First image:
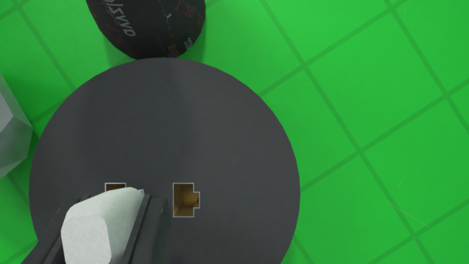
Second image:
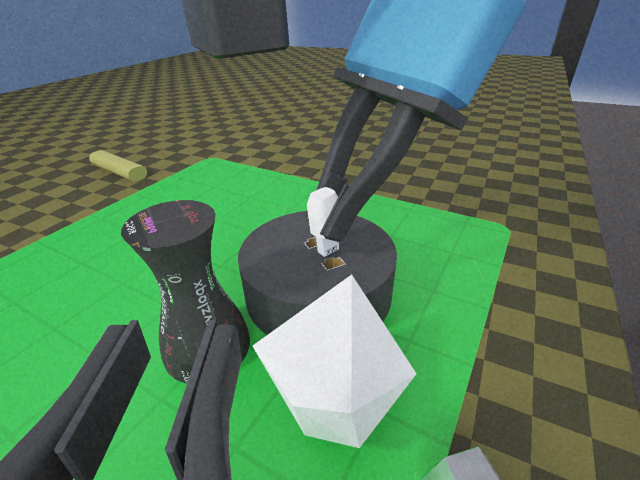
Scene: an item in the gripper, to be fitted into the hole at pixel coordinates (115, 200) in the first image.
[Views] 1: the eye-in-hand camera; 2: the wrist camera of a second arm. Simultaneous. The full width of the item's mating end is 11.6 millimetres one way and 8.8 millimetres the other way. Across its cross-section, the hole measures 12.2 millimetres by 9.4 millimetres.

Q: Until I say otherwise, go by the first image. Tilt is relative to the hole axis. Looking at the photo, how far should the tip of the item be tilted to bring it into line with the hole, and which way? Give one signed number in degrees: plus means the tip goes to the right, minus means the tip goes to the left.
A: 2°
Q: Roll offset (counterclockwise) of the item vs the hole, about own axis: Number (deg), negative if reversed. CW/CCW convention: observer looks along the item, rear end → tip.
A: 10
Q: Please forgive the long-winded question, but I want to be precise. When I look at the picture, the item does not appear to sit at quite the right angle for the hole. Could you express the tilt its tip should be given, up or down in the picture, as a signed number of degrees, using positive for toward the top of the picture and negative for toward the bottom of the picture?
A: +4°
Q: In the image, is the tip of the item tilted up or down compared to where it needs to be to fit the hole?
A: down
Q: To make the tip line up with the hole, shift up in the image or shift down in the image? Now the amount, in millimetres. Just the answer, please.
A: Up, 2 mm
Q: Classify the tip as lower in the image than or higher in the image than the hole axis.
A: Lower
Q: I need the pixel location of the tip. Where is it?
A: (137, 206)
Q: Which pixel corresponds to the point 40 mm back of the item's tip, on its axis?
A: (86, 243)
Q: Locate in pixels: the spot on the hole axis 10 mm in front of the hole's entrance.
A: (104, 207)
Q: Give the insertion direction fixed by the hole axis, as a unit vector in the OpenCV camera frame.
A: [0.00, -0.03, 1.00]
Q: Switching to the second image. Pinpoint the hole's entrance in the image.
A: (333, 263)
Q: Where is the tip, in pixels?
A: (328, 250)
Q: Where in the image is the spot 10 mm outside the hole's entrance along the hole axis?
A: (333, 250)
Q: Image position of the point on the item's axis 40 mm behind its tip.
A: (322, 193)
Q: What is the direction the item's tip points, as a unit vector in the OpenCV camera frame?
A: [0.10, 0.81, 0.58]
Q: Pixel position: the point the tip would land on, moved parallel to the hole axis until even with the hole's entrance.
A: (328, 255)
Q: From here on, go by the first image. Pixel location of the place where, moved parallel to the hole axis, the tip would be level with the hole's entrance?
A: (140, 204)
